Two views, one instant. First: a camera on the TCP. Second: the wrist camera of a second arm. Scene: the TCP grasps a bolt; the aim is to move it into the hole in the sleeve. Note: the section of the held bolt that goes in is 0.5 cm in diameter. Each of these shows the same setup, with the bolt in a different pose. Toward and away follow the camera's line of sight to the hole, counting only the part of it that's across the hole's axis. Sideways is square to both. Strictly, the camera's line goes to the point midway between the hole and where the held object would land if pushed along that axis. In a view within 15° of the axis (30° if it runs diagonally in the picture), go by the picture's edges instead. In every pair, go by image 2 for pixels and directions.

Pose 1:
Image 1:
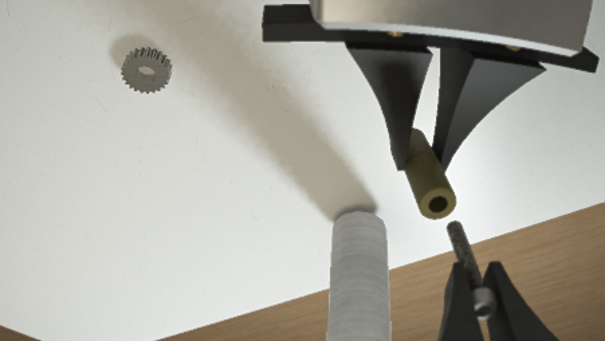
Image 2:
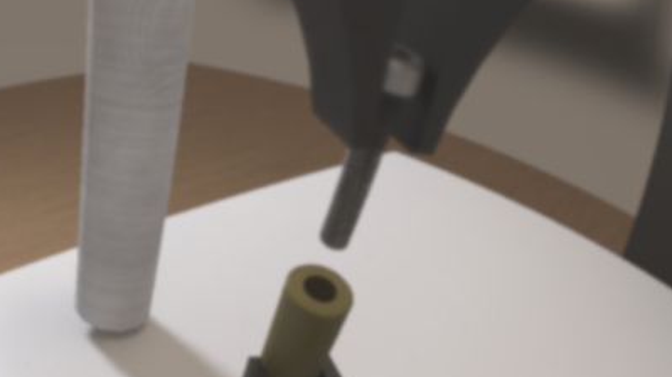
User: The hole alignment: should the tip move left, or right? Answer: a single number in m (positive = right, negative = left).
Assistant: 0.0007

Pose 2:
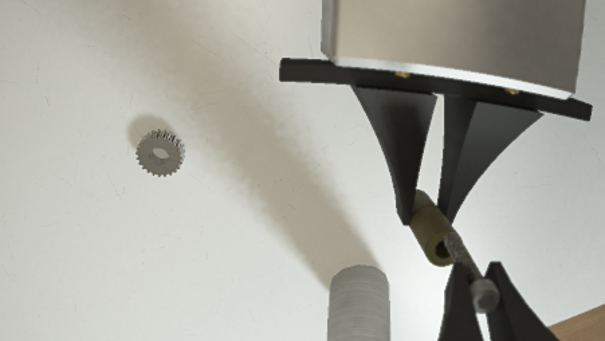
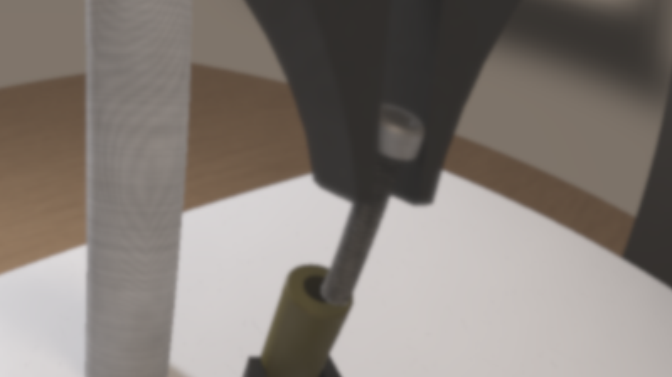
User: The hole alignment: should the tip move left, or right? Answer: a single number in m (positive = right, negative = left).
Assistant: -0.0028

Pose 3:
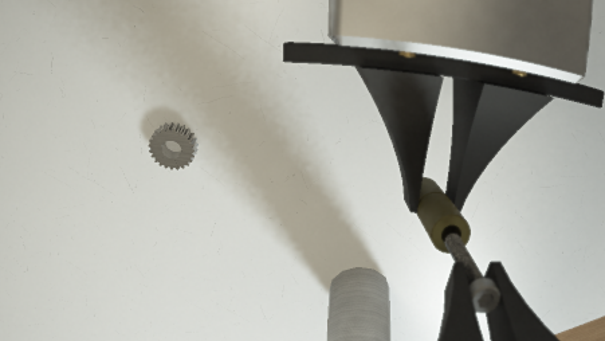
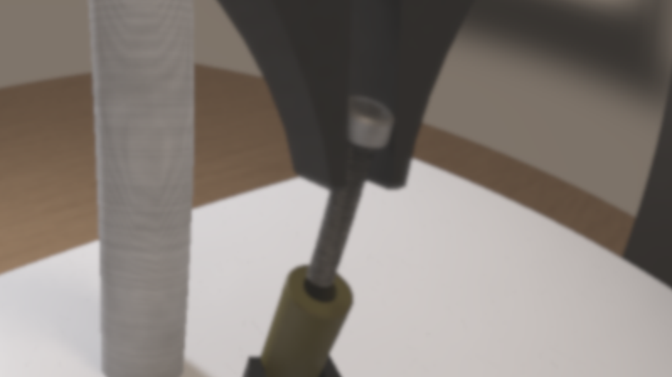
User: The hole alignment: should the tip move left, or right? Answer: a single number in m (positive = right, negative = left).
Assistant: 0.0007
